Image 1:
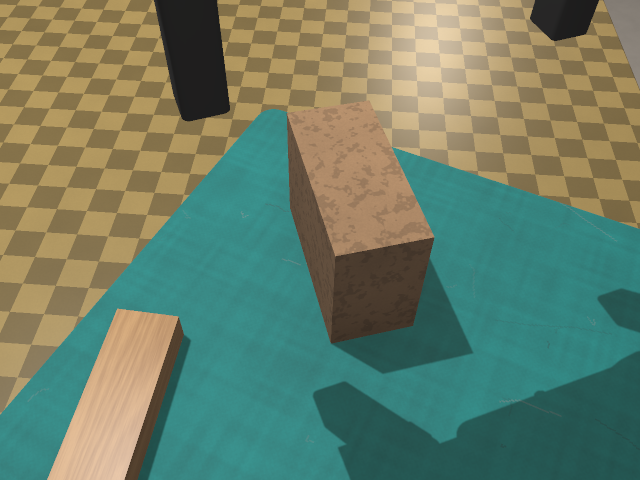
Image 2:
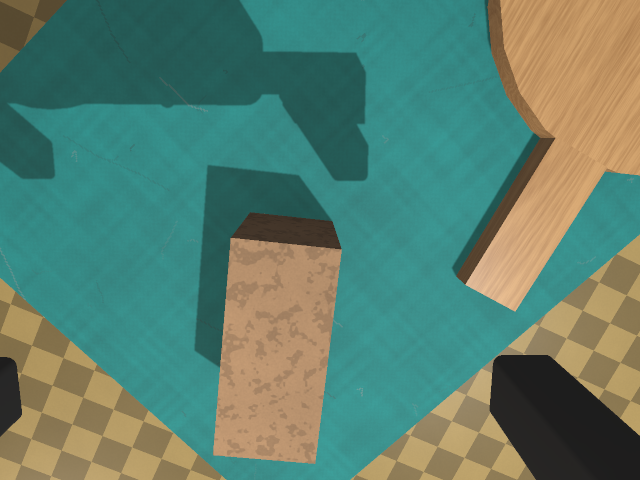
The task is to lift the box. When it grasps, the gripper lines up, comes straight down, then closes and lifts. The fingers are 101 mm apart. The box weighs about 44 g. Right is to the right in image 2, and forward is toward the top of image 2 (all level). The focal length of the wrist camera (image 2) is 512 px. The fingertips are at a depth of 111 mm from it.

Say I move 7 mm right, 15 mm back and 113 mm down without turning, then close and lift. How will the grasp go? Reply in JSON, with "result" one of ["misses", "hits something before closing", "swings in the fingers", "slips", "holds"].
{"result": "holds"}

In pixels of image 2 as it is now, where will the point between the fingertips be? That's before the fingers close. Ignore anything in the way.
(297, 295)

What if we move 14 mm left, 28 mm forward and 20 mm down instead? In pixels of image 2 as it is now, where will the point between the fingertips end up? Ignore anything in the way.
(206, 239)

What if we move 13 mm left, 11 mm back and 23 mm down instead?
(219, 383)

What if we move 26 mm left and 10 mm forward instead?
(131, 343)
